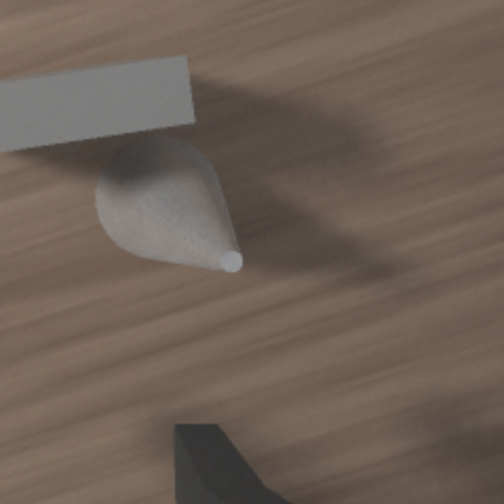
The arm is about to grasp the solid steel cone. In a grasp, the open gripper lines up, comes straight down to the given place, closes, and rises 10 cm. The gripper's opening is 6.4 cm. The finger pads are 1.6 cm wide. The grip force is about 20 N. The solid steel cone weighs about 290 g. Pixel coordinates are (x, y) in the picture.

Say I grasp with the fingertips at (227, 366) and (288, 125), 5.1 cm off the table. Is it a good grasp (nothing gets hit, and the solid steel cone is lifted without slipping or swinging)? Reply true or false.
false
